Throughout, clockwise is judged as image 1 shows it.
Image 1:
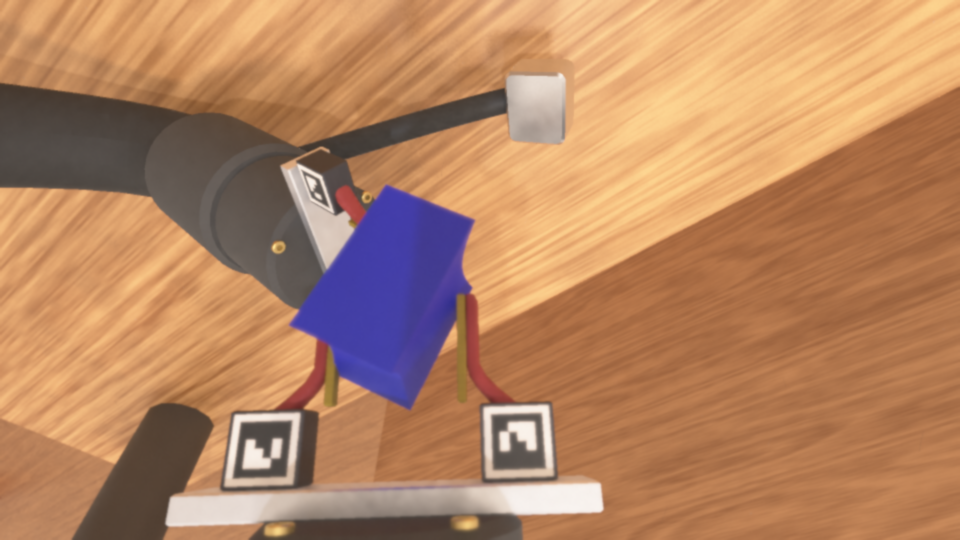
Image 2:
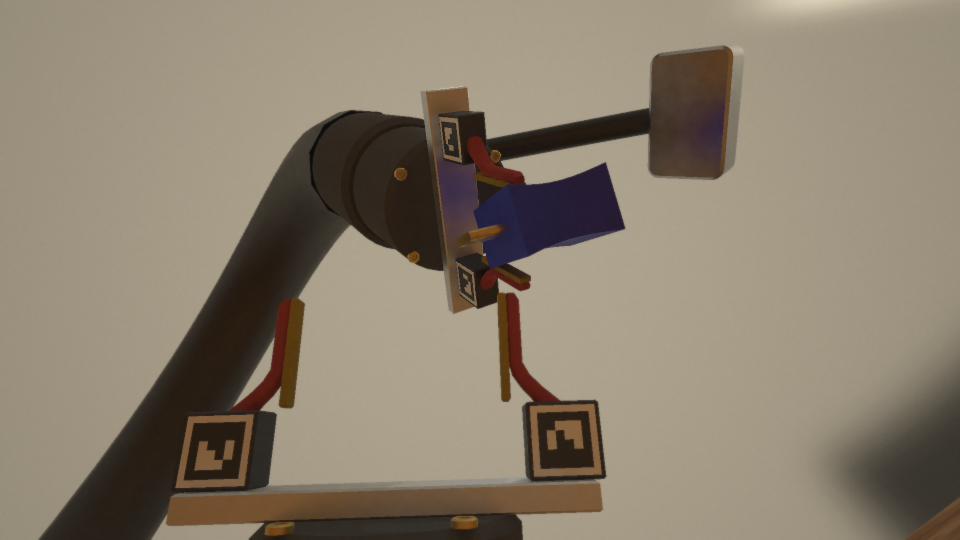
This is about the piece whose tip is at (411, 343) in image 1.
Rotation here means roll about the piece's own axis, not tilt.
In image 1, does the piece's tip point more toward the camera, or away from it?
away

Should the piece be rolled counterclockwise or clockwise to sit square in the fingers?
counterclockwise
